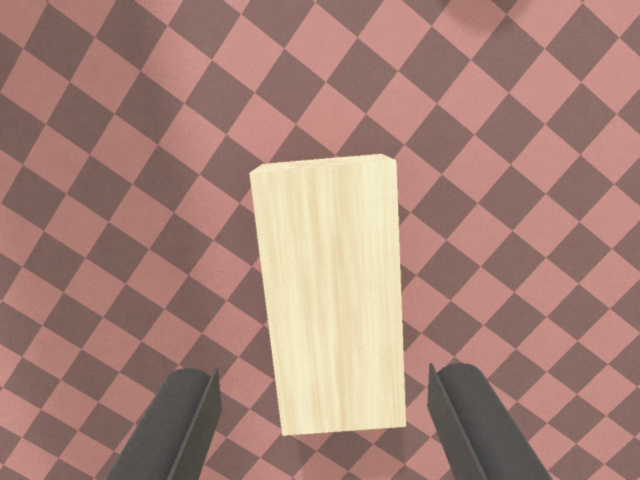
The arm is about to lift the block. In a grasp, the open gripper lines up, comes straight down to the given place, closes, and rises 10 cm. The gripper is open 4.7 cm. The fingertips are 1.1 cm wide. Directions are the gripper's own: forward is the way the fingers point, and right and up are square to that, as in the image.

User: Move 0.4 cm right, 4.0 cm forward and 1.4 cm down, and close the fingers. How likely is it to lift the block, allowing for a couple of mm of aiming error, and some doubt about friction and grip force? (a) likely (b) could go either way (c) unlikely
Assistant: a

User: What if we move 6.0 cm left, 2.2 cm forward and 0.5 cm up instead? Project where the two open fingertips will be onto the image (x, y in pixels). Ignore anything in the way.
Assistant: [17, 330] and [189, 327]

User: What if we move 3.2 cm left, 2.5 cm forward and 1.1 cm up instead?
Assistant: [120, 302] and [290, 299]
